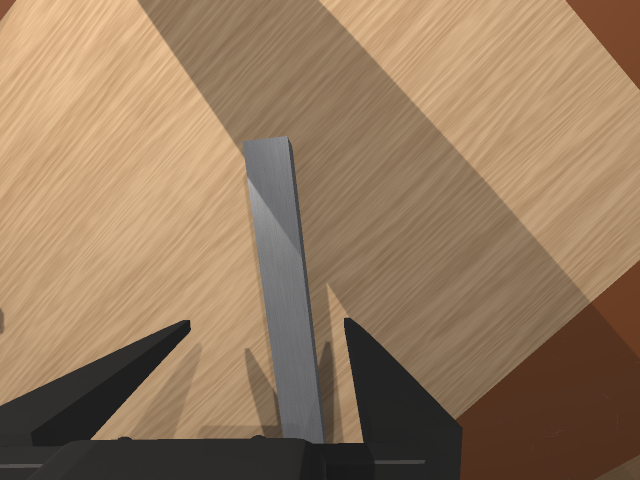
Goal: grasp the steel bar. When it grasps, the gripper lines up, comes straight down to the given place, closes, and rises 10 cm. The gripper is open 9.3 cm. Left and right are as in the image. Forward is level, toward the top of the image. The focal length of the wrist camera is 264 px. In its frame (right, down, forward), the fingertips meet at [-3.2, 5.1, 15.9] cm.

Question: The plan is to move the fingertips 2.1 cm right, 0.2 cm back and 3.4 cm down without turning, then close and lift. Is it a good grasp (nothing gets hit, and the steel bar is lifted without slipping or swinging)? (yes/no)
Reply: yes

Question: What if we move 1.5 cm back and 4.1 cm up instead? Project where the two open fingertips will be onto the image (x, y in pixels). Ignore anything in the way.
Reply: [149, 395] and [351, 392]

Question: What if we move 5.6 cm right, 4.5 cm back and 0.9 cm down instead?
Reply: [285, 384] and [427, 382]
